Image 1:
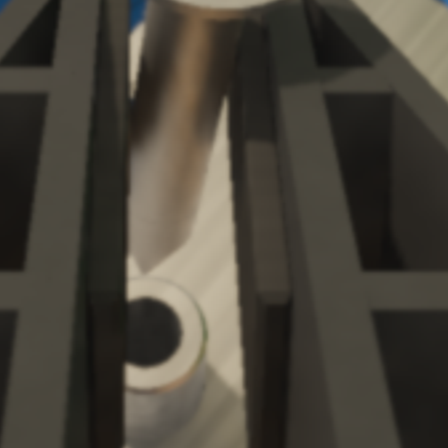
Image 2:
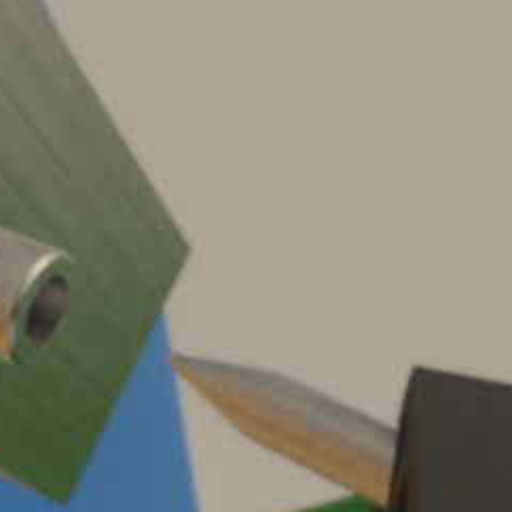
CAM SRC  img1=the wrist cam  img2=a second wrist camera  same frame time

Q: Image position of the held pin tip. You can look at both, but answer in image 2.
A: (168, 357)

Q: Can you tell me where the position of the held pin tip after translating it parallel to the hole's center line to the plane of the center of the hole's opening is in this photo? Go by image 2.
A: (47, 309)

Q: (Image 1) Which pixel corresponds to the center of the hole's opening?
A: (145, 332)

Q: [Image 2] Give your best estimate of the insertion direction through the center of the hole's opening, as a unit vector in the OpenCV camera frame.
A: [-0.89, -0.34, 0.31]

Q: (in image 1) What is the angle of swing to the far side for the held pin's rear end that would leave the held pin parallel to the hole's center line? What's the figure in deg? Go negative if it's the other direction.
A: 0

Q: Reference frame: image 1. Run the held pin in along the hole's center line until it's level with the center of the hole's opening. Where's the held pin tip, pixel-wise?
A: (145, 330)

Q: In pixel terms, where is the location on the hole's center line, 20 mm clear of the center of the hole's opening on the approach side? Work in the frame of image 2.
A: (280, 403)

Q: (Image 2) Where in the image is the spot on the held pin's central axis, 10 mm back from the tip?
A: (286, 416)

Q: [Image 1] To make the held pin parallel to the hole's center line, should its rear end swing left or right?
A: Left

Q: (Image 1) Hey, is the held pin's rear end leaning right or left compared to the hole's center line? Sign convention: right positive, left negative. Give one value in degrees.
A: 5

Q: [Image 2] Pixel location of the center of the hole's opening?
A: (46, 310)

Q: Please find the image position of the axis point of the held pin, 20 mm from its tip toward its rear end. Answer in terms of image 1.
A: (172, 131)

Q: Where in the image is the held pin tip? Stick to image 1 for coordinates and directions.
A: (144, 269)

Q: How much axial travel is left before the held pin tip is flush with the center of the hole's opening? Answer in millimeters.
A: 10.7 mm
